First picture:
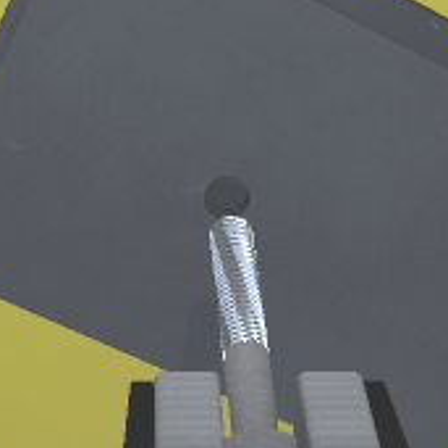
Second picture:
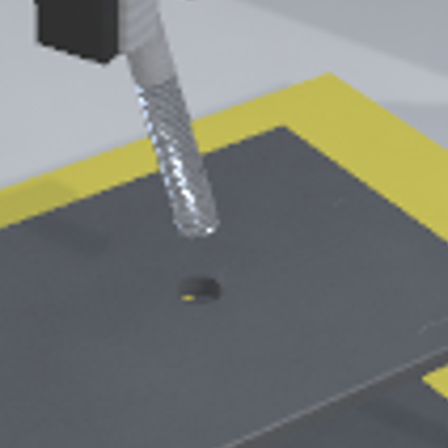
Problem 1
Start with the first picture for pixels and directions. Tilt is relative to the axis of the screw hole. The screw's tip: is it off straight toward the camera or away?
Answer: Toward, by 16.0°.
